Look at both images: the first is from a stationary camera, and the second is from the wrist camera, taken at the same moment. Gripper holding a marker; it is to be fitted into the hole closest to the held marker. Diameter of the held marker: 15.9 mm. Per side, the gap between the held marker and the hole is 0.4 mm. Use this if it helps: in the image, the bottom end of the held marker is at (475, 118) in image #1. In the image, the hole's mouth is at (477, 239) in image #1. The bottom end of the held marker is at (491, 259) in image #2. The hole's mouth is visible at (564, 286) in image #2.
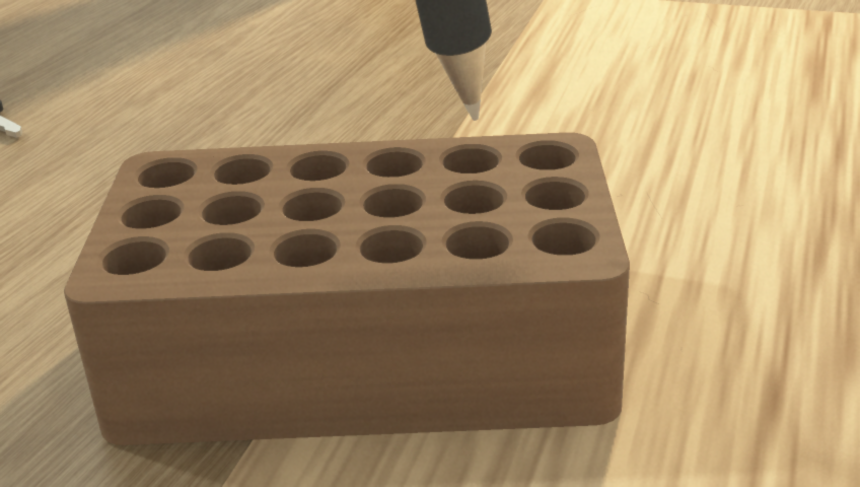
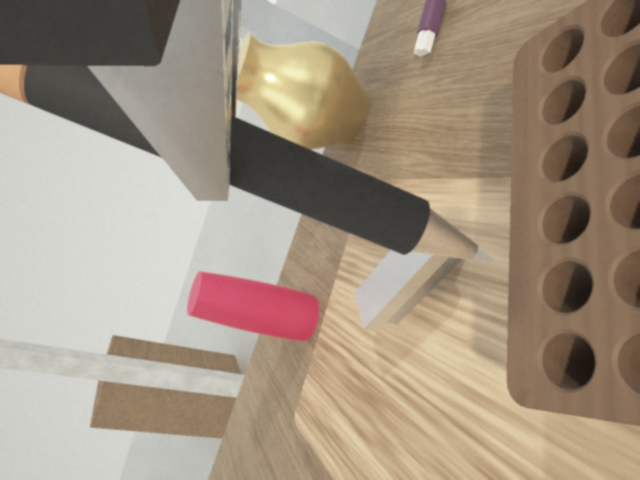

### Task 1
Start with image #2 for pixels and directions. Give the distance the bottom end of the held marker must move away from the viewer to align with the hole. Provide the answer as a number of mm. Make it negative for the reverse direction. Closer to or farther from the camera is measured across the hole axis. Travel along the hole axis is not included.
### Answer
2.0
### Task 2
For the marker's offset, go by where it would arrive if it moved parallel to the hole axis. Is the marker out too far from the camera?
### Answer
No
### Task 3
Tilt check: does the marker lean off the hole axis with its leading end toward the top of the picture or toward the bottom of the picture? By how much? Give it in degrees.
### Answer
3 deg down
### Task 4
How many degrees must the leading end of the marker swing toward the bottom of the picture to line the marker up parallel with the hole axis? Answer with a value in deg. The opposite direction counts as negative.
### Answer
-3
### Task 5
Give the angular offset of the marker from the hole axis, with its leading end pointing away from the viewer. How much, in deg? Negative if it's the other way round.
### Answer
-14
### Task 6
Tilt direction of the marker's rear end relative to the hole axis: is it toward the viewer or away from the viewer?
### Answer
away
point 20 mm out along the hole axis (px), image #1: (475, 173)
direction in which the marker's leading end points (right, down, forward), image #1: [0.19, 0.71, 0.68]
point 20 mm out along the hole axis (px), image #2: (520, 271)
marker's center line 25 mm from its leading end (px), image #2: (412, 226)
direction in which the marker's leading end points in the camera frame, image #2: [0.91, 0.36, 0.19]
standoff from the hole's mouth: 34.3 mm
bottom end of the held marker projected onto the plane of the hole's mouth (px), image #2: (569, 286)
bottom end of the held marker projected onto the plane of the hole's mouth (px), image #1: (478, 235)
